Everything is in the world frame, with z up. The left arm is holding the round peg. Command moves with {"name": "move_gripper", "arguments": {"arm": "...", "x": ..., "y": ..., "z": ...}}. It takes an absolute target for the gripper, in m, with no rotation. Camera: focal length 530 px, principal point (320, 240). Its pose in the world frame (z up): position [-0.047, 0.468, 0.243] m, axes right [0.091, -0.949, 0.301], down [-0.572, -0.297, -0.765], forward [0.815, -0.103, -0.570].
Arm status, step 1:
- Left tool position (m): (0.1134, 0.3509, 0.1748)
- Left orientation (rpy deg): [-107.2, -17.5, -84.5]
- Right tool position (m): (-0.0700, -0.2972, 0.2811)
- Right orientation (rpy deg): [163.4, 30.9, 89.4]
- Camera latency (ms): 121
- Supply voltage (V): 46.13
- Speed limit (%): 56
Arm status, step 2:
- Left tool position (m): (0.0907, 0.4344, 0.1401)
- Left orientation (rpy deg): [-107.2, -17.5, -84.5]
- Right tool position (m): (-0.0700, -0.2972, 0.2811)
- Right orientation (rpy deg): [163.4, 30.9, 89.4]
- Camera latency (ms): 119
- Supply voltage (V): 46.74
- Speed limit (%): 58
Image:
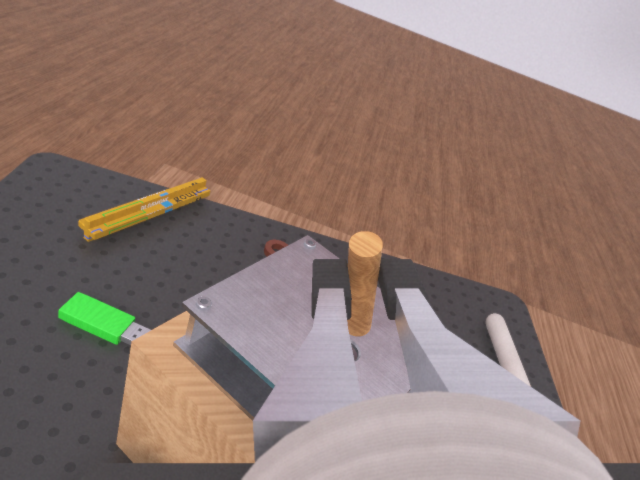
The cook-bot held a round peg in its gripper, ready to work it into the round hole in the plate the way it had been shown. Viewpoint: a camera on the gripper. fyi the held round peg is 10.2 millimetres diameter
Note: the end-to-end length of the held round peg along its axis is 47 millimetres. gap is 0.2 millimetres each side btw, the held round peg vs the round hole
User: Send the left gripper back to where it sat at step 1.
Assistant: {"name": "move_gripper", "arguments": {"arm": "left", "x": 0.1134, "y": 0.3509, "z": 0.1748}}
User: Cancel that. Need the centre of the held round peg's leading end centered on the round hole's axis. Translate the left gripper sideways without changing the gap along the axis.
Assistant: {"name": "move_gripper", "arguments": {"arm": "left", "x": 0.0894, "y": 0.4343, "z": 0.1401}}
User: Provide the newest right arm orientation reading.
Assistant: [163.4, 30.9, 89.4]
